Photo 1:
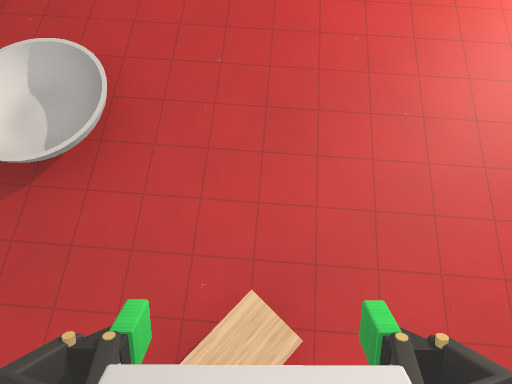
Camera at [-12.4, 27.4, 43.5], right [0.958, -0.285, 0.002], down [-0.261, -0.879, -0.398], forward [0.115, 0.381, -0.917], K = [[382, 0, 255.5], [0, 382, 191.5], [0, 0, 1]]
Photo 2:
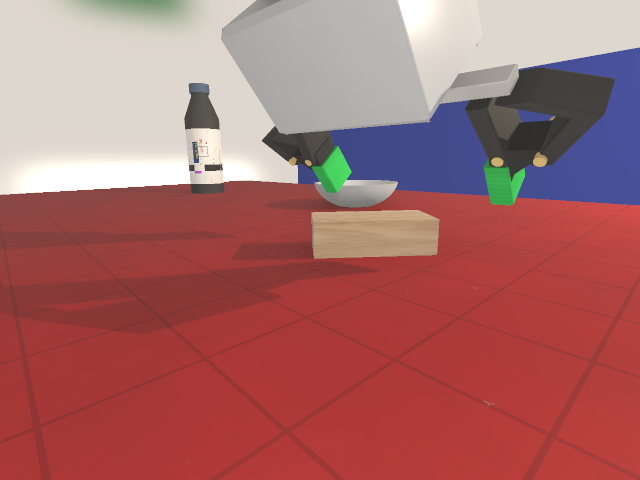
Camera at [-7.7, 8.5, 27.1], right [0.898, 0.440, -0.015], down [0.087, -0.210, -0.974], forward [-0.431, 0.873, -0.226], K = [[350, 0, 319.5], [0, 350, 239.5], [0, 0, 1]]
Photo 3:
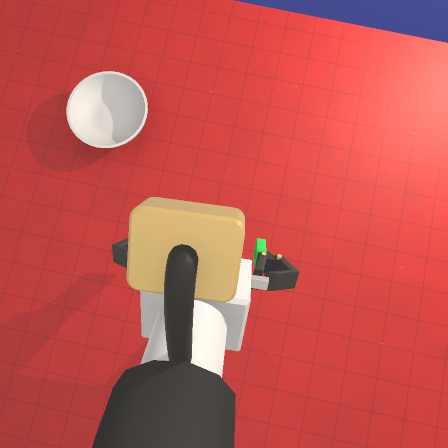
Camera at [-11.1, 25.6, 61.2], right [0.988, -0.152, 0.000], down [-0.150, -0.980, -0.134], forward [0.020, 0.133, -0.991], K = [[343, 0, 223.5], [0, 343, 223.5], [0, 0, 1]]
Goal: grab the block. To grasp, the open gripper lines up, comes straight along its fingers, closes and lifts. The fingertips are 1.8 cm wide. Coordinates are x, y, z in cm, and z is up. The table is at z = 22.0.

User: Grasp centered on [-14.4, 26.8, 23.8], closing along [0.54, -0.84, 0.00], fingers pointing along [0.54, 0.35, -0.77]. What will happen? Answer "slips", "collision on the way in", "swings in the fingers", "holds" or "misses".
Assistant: holds
